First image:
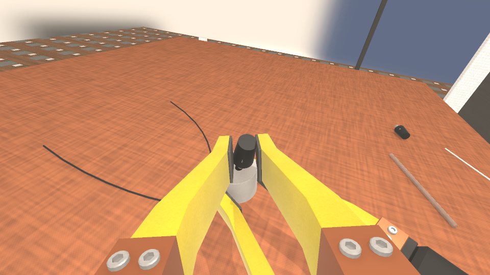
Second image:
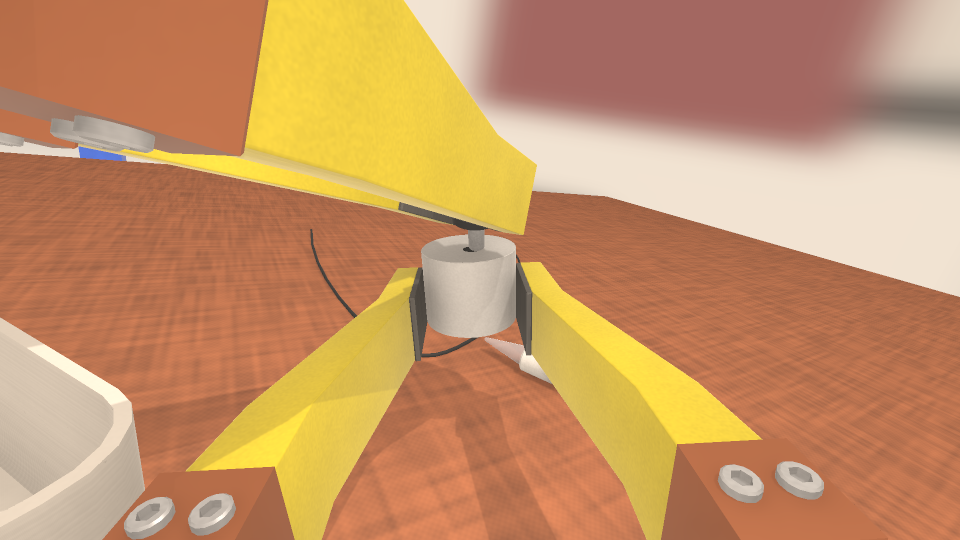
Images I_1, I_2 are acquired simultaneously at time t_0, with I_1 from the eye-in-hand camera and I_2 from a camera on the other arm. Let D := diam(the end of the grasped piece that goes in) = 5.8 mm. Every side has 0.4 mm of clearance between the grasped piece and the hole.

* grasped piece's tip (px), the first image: [240, 165]
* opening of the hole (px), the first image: [238, 167]
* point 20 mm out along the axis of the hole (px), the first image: [237, 150]
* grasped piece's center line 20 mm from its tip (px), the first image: [244, 153]
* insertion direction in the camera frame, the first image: [0.04, 0.74, 0.68]
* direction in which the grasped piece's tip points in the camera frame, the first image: [-0.15, 0.57, 0.81]
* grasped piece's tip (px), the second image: [476, 246]
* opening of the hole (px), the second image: [471, 249]
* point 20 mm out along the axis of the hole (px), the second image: [469, 194]
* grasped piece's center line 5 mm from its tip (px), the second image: [476, 234]
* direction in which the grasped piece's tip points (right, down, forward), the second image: [0.02, 0.80, 0.60]
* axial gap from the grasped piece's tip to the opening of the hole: 0.0009 m
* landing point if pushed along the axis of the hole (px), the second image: [476, 249]
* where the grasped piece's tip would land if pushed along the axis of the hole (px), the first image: [240, 166]

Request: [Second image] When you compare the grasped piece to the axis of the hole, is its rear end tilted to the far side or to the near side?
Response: near side

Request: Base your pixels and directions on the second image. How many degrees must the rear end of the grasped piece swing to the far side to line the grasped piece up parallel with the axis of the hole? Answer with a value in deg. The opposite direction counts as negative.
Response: +16

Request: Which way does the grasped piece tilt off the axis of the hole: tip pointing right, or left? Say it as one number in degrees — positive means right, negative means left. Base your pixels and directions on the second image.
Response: -1

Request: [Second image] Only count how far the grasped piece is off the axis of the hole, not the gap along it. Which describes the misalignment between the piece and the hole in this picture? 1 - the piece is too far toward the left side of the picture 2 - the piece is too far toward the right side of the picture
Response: 2

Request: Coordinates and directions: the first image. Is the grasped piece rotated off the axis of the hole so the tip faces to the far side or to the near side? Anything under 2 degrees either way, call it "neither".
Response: far side

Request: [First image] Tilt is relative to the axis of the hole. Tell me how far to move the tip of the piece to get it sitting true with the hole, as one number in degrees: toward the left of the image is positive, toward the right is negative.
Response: -10°

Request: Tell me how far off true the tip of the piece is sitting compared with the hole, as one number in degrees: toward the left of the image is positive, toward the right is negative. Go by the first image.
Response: 10°
